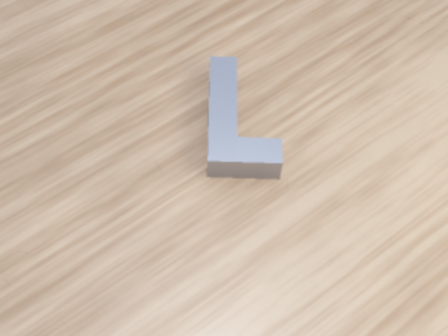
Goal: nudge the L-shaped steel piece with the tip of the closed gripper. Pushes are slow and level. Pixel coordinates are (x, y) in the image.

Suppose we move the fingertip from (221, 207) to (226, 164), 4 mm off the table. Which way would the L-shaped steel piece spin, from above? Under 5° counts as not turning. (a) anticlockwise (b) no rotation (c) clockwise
b
